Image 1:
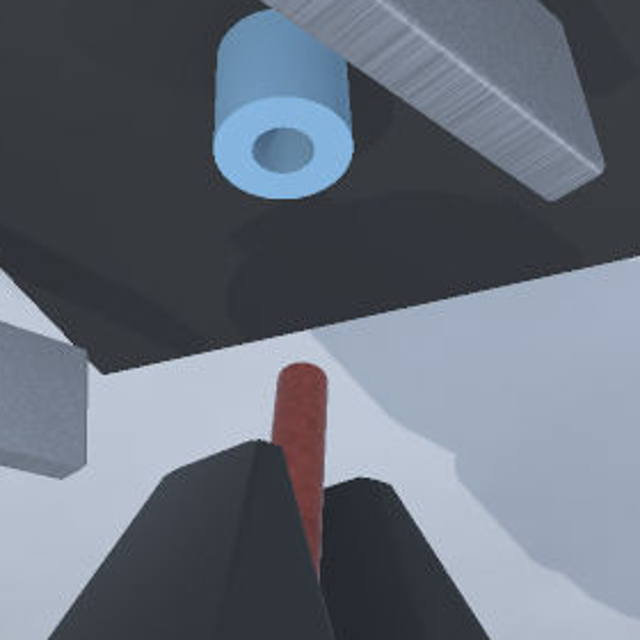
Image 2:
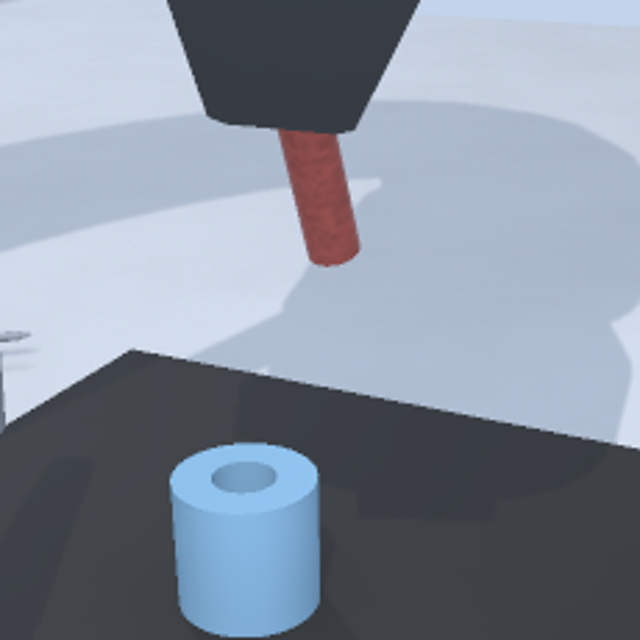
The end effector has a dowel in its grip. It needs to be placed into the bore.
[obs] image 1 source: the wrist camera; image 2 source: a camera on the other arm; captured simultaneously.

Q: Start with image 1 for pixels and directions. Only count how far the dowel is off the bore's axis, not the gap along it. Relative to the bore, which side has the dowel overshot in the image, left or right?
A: Right
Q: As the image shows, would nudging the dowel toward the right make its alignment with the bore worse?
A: Yes
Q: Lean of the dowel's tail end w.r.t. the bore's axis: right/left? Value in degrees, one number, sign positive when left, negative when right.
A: +4
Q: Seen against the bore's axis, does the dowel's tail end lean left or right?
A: Left
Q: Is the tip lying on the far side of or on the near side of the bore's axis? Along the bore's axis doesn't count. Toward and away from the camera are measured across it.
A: Far side
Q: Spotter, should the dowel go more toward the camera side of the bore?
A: Yes
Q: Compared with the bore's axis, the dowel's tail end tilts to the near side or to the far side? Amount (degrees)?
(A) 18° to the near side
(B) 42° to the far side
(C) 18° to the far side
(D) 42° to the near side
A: A
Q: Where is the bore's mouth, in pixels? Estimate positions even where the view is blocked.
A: [283, 151]
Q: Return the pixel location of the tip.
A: [302, 382]
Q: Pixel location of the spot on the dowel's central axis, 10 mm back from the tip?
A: [298, 435]
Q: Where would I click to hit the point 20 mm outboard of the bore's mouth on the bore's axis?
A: [285, 274]
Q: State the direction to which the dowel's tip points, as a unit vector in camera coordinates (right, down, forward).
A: [0.07, -0.60, 0.80]
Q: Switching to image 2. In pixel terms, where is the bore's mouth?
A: [244, 477]
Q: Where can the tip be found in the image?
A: [334, 250]
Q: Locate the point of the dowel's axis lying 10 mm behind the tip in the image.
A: [318, 180]
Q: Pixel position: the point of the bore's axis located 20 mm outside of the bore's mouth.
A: [236, 320]
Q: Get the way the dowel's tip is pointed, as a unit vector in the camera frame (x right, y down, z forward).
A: [0.20, 0.75, 0.63]
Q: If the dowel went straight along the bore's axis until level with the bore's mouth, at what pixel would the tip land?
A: [336, 426]
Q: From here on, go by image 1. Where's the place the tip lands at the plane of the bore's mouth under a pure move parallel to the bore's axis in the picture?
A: [298, 240]
